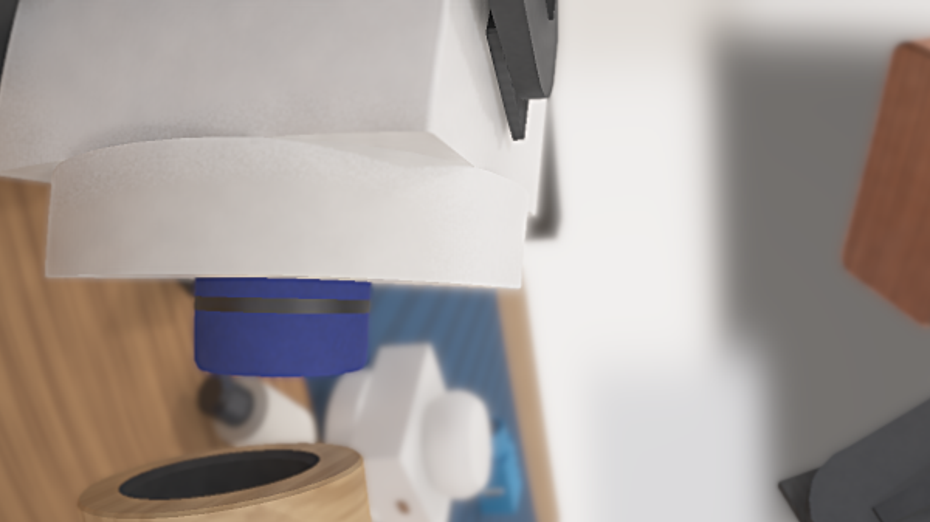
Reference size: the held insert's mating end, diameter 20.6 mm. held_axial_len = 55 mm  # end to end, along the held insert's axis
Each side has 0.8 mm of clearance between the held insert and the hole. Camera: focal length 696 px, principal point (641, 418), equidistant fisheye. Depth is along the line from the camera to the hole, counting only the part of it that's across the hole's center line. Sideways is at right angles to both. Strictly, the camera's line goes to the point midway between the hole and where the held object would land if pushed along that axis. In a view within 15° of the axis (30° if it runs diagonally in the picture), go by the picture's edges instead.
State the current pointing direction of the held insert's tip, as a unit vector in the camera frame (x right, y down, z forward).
[-0.08, 0.98, 0.16]
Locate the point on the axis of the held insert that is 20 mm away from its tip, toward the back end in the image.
(290, 189)
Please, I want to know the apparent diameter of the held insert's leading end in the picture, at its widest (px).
166 px
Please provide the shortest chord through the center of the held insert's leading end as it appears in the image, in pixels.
20 px
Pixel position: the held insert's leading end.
(280, 367)
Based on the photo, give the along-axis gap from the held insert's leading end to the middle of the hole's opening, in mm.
10.6 mm
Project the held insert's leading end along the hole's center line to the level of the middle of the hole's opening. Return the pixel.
(290, 459)
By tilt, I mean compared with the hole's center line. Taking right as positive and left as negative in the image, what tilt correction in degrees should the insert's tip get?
6°
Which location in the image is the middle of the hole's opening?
(218, 471)
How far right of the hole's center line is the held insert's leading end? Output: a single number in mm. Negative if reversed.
8.6
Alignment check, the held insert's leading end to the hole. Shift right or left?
Left
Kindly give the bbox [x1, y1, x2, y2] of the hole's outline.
[126, 450, 311, 497]
